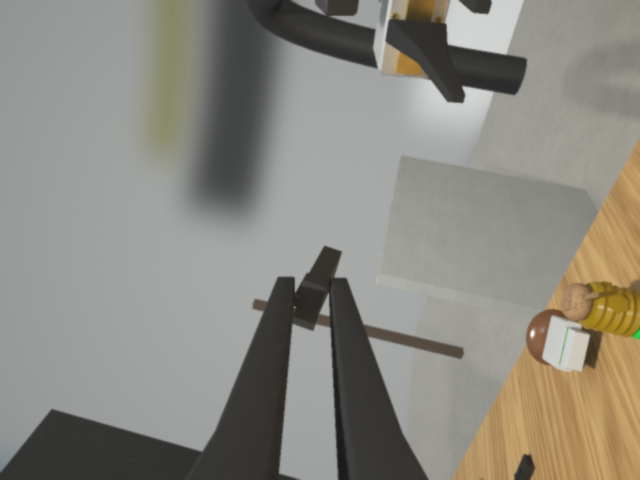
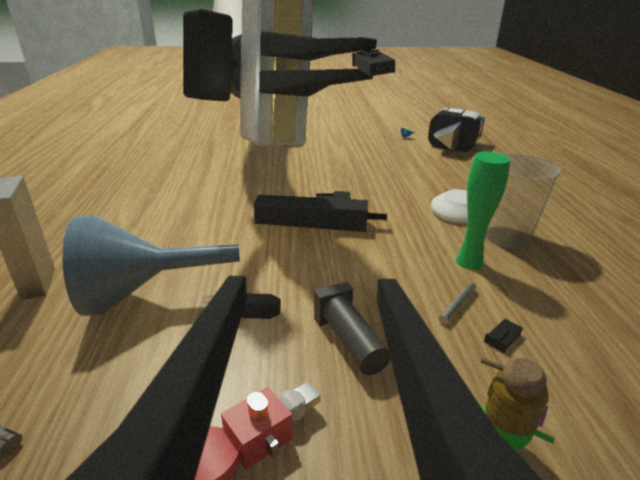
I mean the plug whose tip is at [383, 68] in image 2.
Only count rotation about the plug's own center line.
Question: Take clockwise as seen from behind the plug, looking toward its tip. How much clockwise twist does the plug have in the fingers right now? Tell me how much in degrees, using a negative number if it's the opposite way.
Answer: +13

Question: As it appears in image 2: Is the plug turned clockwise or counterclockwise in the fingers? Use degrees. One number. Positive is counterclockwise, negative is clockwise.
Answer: +13

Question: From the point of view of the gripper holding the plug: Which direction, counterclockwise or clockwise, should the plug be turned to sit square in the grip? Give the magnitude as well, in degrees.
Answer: Counterclockwise, 13°
